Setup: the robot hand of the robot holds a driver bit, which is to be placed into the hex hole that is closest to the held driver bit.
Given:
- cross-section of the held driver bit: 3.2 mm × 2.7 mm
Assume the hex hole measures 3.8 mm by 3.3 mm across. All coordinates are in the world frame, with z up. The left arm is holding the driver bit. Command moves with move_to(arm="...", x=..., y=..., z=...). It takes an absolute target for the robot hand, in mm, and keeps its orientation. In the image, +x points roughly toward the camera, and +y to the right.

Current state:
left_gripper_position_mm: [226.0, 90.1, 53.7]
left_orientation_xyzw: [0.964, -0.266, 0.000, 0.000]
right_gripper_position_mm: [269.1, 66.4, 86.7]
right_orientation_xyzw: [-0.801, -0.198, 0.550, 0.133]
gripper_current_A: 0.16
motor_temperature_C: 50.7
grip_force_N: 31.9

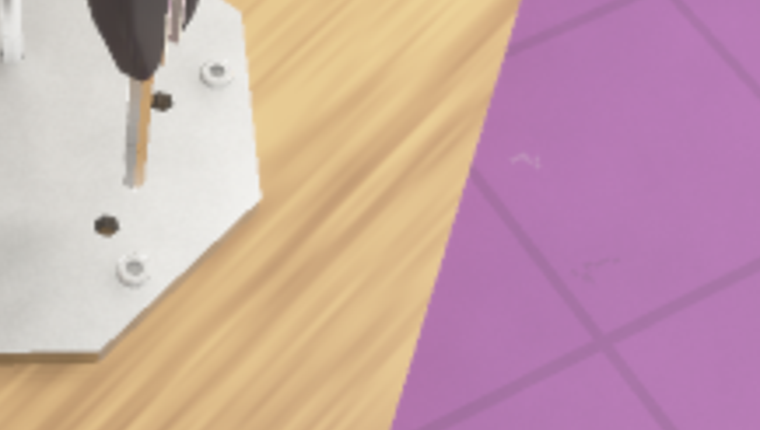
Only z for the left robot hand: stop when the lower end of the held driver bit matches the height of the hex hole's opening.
move_to(arm="left", x=226.0, y=90.1, z=40.7)
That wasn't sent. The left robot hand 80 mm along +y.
move_to(arm="left", x=226.0, y=170.1, z=53.7)
